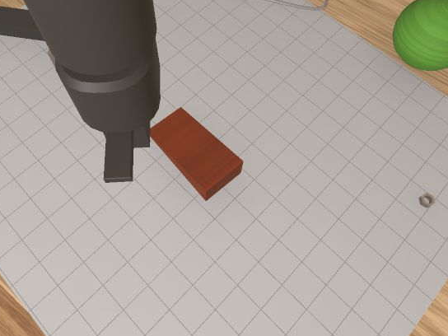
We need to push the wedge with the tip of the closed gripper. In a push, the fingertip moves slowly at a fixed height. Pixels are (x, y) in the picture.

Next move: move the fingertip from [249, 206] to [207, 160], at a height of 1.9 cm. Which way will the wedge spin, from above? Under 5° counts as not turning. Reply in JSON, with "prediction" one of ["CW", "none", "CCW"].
{"prediction": "none"}
